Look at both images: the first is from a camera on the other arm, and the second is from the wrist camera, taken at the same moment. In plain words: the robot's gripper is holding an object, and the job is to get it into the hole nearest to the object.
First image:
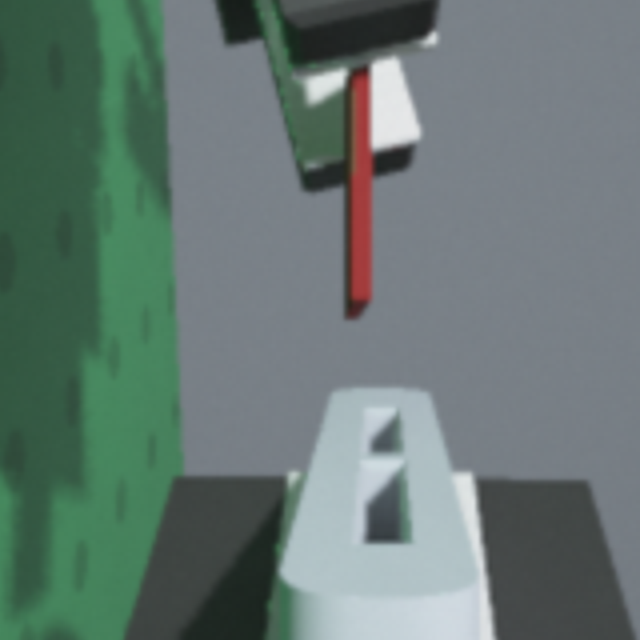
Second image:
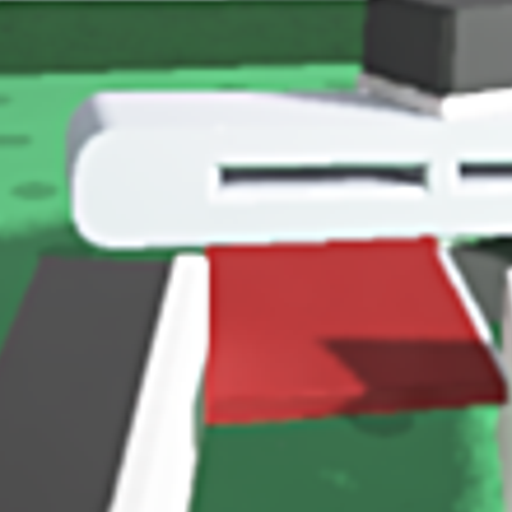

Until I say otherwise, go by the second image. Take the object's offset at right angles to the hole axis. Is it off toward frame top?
No
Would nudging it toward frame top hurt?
No
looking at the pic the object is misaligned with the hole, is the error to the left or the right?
to the left
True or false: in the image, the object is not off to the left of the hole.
False
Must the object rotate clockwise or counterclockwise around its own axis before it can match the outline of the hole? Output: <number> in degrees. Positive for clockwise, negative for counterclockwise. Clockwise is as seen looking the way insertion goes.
4
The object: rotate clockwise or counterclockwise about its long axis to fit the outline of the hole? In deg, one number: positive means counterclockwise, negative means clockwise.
-4
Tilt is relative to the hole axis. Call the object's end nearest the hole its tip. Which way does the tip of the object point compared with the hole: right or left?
Right
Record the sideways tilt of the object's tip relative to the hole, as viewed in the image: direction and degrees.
Right, 10°
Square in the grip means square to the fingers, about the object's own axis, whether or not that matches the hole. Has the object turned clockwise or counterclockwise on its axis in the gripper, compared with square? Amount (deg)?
Counterclockwise, 2°
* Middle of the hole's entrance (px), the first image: (382, 428)
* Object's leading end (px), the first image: (356, 311)
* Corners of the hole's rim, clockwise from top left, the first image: (370, 408), (394, 408), (397, 452), (367, 452)
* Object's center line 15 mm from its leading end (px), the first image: (356, 183)
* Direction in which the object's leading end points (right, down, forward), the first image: [0.00, 0.96, -0.27]
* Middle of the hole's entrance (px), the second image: (323, 180)
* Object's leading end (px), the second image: (320, 248)
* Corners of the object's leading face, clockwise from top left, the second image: (204, 243), (434, 232), (434, 252), (204, 264)
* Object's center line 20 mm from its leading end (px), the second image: (343, 334)
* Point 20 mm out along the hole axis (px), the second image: (378, 243)
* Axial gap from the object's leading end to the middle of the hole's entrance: 12.5 mm
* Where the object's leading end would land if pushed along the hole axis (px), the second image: (291, 207)
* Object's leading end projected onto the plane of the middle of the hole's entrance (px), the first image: (355, 421)
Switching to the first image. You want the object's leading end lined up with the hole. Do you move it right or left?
Right
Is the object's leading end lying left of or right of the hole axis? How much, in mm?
Left, 3.0 mm
